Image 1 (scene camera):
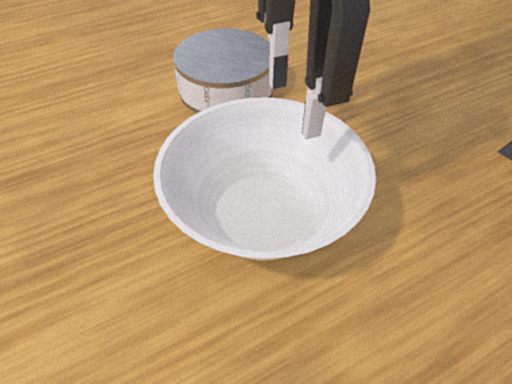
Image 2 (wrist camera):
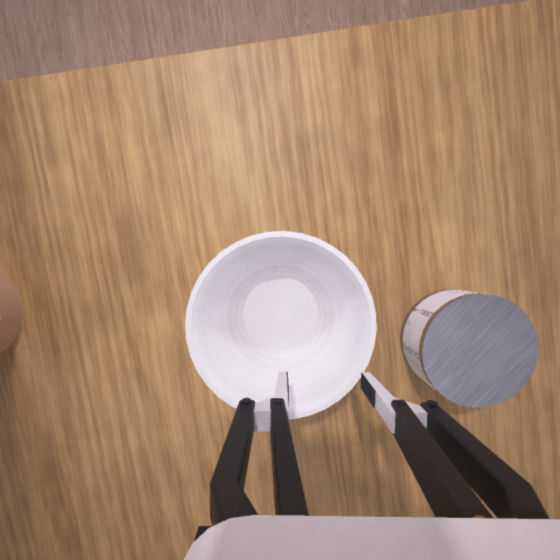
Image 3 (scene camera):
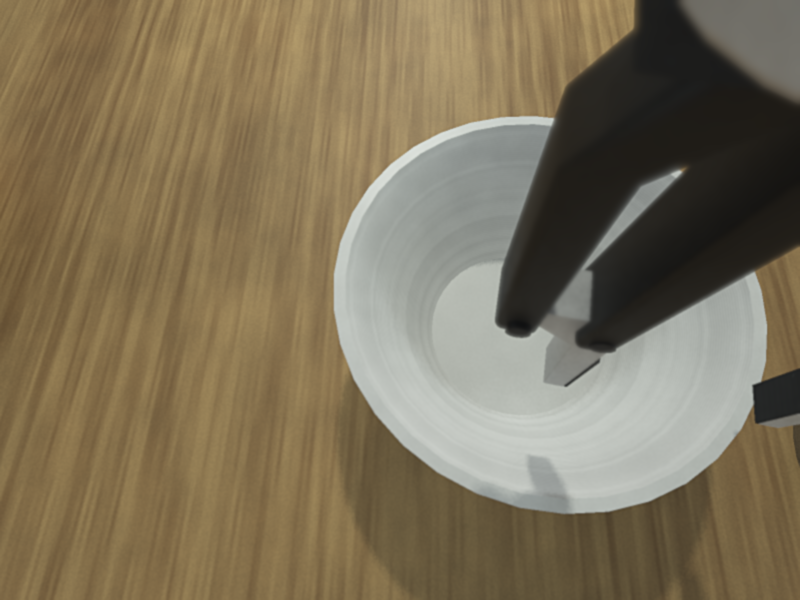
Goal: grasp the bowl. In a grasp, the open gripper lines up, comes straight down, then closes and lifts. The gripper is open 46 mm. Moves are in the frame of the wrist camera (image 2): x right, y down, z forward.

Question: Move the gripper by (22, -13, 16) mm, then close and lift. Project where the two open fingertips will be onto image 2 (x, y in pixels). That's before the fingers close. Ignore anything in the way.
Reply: (318, 351) and (384, 352)

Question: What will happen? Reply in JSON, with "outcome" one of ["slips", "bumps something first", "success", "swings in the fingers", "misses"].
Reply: {"outcome": "swings in the fingers"}

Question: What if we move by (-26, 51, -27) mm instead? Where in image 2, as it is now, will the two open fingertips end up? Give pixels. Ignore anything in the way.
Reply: (239, 496) and (327, 498)

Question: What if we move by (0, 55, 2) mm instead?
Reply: (287, 464) and (359, 465)
